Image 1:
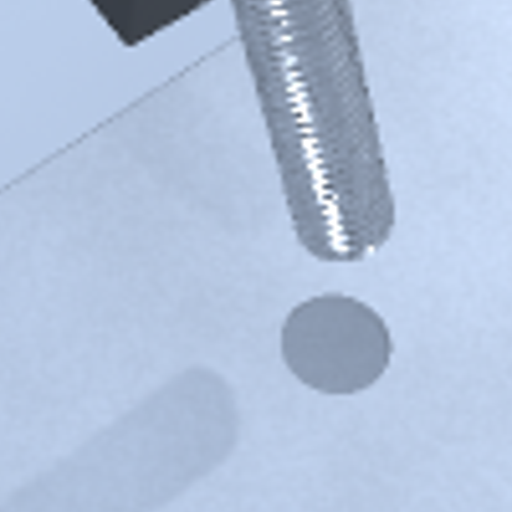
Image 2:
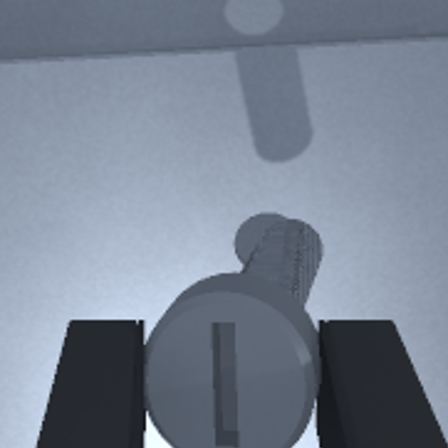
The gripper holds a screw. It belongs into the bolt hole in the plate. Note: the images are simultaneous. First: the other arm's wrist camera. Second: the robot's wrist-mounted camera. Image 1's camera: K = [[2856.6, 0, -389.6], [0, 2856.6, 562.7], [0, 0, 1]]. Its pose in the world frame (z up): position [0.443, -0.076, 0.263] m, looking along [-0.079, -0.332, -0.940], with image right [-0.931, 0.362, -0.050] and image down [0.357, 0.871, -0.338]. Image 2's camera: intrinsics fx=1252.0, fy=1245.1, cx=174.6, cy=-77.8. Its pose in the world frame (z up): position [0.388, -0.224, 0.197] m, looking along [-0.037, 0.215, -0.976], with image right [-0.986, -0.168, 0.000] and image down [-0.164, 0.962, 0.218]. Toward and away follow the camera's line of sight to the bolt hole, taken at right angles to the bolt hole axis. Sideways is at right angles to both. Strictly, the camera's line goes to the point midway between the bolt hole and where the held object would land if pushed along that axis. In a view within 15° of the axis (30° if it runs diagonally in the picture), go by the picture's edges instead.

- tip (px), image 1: (345,221)
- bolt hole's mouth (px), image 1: (335,344)
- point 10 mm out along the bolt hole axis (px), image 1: (359,292)
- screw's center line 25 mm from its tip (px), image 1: (301,44)
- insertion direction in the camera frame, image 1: [0.05, 0.34, 0.94]
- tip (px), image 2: (291,249)
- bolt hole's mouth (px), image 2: (267,243)
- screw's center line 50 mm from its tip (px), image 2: (227,380)
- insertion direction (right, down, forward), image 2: [0.00, -0.22, 0.98]
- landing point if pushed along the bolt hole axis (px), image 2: (283,207)
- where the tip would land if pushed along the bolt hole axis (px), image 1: (318,284)
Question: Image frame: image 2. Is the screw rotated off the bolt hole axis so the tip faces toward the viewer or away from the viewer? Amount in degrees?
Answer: away, 16 deg
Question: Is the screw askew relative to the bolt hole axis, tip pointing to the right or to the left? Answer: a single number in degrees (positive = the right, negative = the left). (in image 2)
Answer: +9
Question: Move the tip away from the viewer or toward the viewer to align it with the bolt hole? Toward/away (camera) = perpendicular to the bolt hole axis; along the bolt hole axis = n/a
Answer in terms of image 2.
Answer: away
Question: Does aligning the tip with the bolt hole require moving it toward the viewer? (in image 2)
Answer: no
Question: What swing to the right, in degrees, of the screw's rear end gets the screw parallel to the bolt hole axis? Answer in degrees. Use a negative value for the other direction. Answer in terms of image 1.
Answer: +18
